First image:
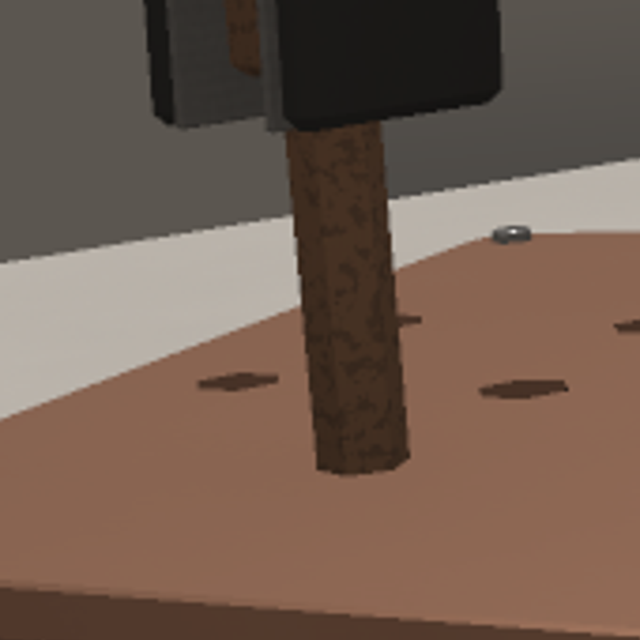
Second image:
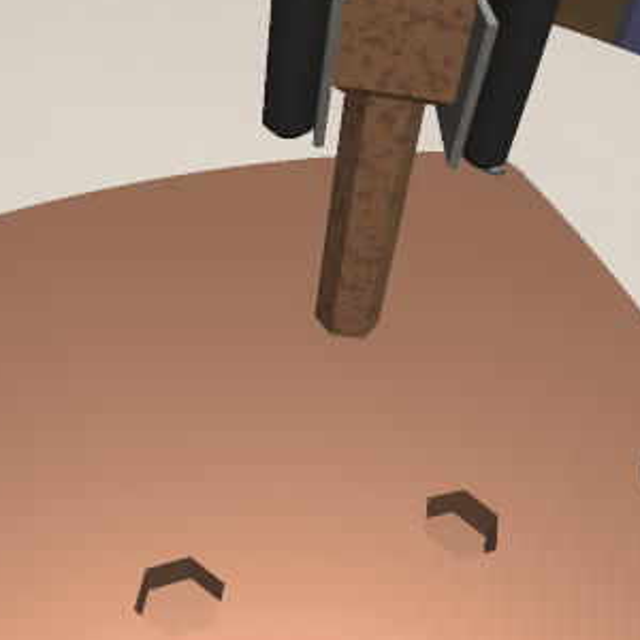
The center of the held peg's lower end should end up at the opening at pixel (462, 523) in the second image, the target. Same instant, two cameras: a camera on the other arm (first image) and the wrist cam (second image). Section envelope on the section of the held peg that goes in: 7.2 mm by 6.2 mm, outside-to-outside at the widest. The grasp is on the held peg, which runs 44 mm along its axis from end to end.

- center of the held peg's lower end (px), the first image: (363, 464)
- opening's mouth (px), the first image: (523, 389)
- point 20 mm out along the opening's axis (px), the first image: (510, 149)
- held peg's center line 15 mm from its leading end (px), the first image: (345, 270)
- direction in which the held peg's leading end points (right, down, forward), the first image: [0.13, 0.94, 0.31]
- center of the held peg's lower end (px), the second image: (346, 319)
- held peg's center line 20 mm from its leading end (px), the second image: (372, 170)
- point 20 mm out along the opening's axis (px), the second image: (533, 387)
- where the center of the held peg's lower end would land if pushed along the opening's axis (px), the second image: (346, 321)
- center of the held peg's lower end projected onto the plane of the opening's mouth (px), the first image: (363, 467)
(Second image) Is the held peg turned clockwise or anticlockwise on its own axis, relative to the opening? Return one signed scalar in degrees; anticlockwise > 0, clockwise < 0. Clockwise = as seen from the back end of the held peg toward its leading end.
-23
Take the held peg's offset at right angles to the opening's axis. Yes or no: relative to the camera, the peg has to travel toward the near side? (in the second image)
Yes
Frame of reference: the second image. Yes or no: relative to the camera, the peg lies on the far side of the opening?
Yes
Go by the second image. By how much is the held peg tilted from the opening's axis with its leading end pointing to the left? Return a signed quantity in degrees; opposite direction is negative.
-1
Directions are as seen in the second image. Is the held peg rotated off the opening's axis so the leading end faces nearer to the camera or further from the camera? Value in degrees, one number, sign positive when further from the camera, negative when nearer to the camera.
-2
